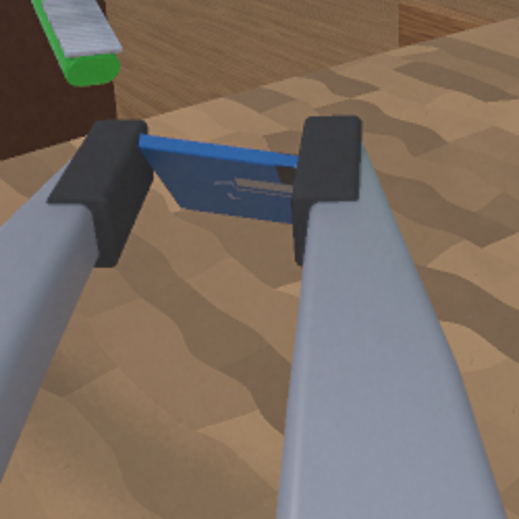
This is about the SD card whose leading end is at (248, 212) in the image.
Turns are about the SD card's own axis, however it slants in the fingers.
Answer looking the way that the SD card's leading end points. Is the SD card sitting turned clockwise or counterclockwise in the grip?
clockwise
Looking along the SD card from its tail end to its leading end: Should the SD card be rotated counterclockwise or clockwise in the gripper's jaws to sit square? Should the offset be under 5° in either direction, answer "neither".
counterclockwise
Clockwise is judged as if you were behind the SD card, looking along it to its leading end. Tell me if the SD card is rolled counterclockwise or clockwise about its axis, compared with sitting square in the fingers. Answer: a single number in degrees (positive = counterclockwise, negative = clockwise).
-8.8
